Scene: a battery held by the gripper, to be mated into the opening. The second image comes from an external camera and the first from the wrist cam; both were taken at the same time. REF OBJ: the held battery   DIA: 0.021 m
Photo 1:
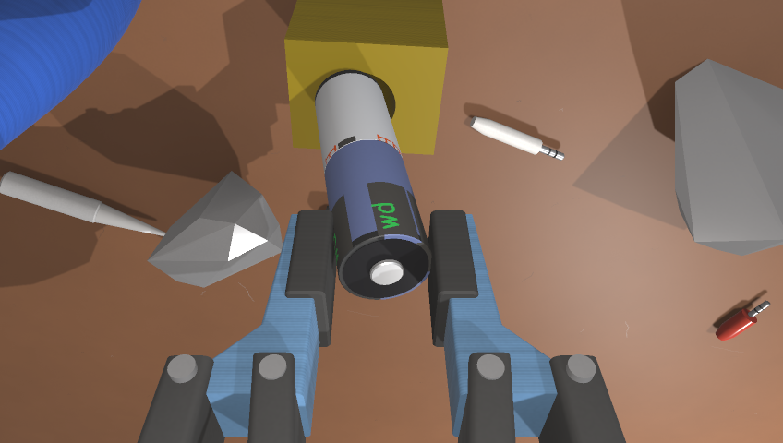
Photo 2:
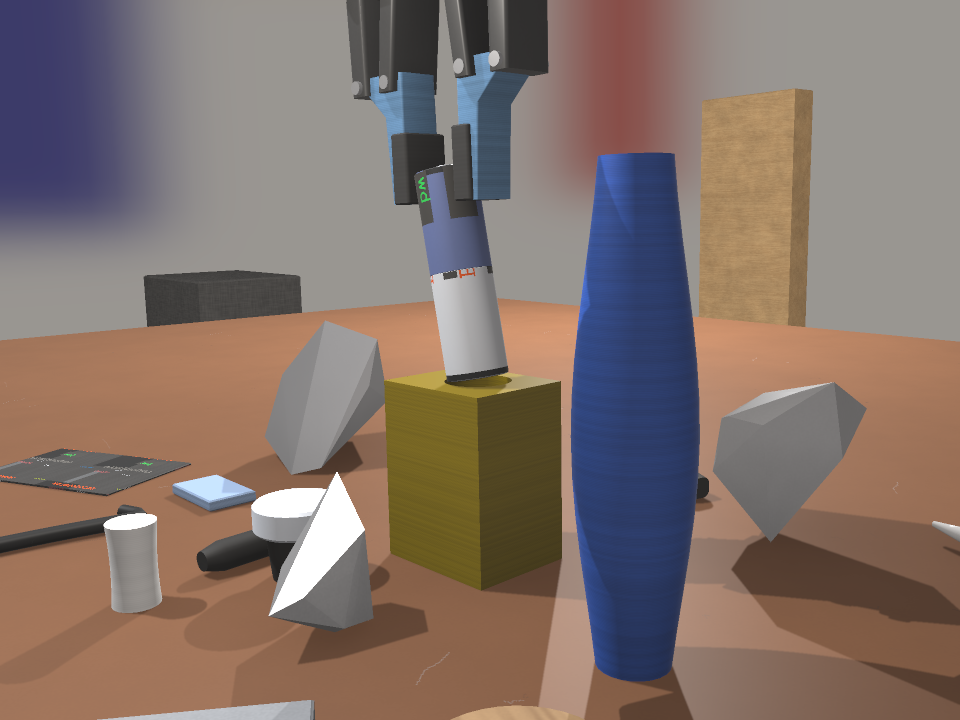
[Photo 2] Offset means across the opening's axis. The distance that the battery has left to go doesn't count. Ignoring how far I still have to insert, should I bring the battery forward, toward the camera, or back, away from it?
I should bring it back.

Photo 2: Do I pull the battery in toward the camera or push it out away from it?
Push it out away from the camera, 4 mm.

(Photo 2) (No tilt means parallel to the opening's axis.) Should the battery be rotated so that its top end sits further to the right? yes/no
yes

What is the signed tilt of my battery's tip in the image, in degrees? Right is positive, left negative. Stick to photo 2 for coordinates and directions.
8°

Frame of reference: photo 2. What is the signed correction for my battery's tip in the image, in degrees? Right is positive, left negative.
-8°

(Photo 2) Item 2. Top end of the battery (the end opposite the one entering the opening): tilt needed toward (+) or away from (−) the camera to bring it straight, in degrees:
7°

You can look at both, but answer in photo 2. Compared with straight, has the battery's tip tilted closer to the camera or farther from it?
Closer to the camera.
